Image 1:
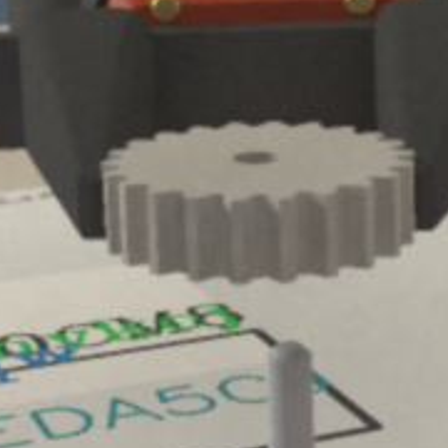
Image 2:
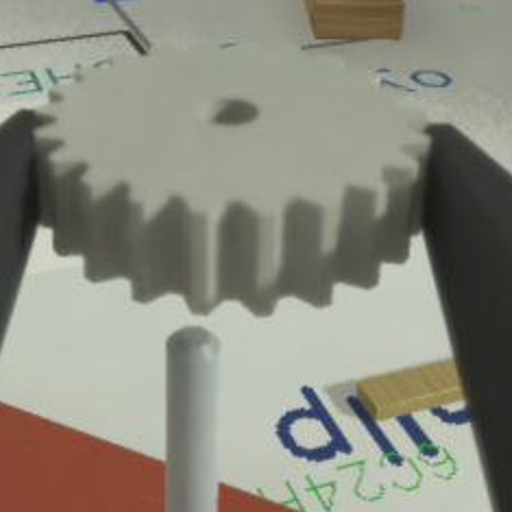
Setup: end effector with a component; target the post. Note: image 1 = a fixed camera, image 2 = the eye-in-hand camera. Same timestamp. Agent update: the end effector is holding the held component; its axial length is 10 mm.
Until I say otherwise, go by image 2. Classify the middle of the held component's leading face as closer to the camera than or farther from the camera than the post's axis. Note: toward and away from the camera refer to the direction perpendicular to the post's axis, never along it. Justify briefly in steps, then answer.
Image 2: bottom at (226, 199), post at (193, 336)
Image 1: bottom at (259, 235), post at (288, 346)
Let g be the gap along the axis, d the offset away from image 2's camera, and s the offset to the right in image 2
s ≈ 3.4 mm
In image 2 it looks 14.1 mm out along the axis: 0.78 g + 0.63 d - 0.01 s = 14.1
In image 1 it looks 14.4 mm out along the axis: 0.94 g - 0.34 d = 14.4
Solving: g = 16.2 mm, d = 2.4 mm
So: farther
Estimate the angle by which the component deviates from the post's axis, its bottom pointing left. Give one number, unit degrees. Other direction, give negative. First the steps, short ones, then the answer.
Bottom at (226, 199)
10 mm back along its center line: (228, 114)
If it were straight, that would be at (228, 115)
The difference has a component of 0.3 px left
At about 9.72 px/mm, that's 0.3 / 9.72 = 0.0 mm
Its back end leans asin(0.0 / 10) = 0° that way
So: 0
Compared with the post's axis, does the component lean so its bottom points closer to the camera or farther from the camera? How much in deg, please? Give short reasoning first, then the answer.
Bottom at (226, 199)
10 mm back along its center line: (228, 114)
If it were straight, that would be at (228, 115)
The difference has a component of 0.5 px farther from the camera
At about 4.34 px/mm, that's 0.5 / 4.34 = 0.1 mm
Its back end leans asin(0.1 / 10) = 1° that way, so its bottom points closer to the camera
So: closer, 1°
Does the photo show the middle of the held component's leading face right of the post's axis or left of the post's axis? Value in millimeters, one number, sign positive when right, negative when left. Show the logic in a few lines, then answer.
Bottom at (226, 199), post at (193, 336)
Gap along the axis ≈ 16.2 mm
Pushed straight on, it lands at (223, 323)
Its miss has a component of 30.2 px right
Scale that way ≈ 8.95 px/mm
Offset = 30.2 / 8.95 = 3.4 mm
So: 3.4
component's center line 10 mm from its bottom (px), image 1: (257, 160)
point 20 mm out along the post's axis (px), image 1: (284, 201)
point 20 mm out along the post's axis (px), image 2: (194, 178)
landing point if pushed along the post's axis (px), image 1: (263, 353)
